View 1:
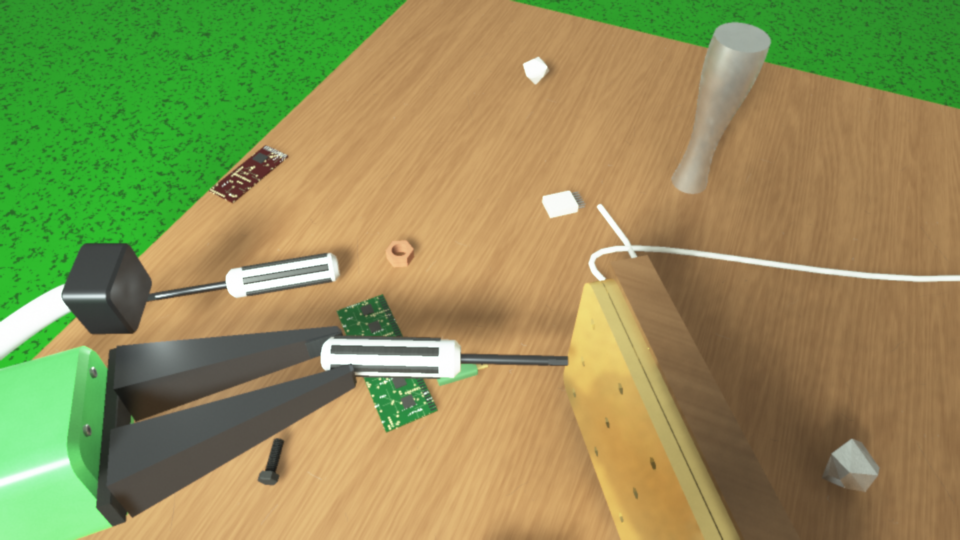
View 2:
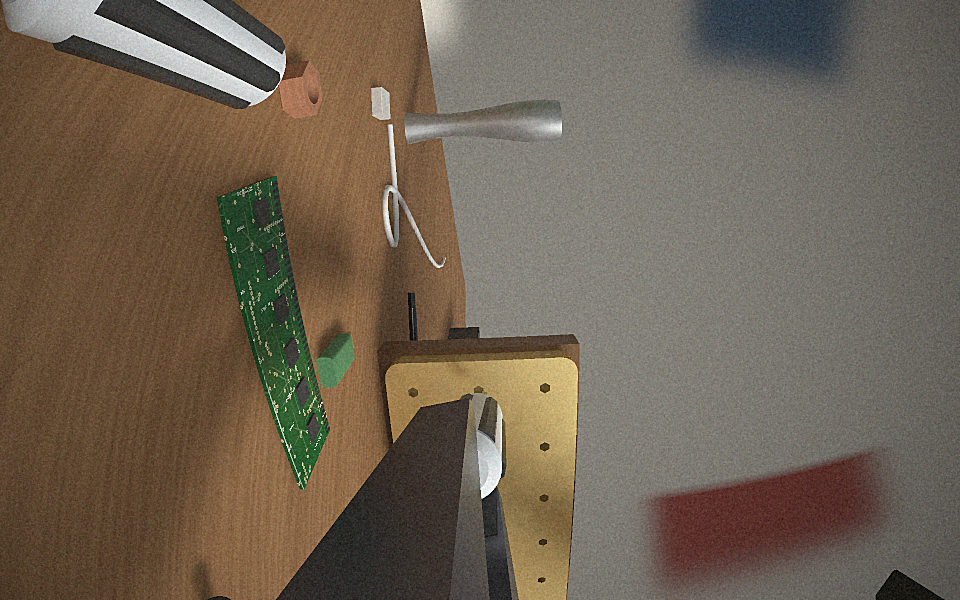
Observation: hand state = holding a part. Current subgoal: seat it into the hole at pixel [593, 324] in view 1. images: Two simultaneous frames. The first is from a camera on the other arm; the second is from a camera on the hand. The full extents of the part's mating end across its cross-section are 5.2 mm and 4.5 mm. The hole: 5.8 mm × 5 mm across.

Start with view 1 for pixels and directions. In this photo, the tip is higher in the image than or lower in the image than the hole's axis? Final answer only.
Lower
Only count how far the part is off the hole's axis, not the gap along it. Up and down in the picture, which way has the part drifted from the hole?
Down
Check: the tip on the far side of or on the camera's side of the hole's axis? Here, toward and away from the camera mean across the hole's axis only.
Far side
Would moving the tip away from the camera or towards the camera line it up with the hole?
Towards
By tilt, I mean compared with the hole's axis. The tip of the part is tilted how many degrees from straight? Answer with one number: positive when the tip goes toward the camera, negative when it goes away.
+8°
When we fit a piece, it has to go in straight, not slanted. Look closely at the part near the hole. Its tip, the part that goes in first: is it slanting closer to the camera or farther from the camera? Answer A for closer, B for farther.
A
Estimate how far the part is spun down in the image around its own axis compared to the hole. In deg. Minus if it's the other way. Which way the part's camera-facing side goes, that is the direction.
-11
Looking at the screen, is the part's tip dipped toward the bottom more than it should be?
Yes
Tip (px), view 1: [568, 361]
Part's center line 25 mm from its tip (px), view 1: [517, 359]
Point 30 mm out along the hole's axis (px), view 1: [530, 337]
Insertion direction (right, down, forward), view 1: [0.97, -0.18, 0.16]
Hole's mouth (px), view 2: [545, 388]
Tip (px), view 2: [483, 396]
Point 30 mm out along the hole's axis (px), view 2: [552, 413]
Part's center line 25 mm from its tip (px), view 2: [481, 404]
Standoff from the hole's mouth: 8.0 mm
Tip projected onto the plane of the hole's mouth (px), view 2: [483, 389]
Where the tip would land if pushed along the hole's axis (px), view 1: [583, 357]
